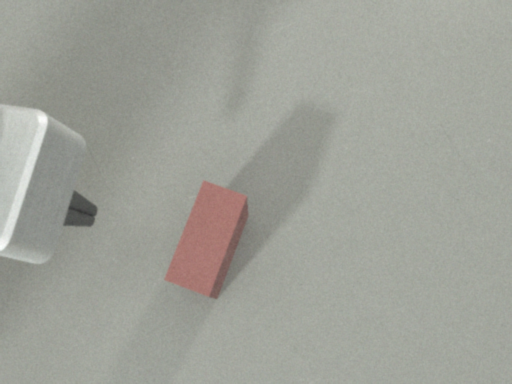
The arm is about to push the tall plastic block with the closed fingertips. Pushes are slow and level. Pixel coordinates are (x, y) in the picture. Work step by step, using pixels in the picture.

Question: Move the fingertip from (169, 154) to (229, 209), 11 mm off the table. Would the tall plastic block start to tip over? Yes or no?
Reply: Center of mass: (210, 244)
The push is 11 mm up, and the edge of the base is 22 mm past the center of mass.
Tipping takes table friction over about 2.0, and most tables have less.
Answer: No
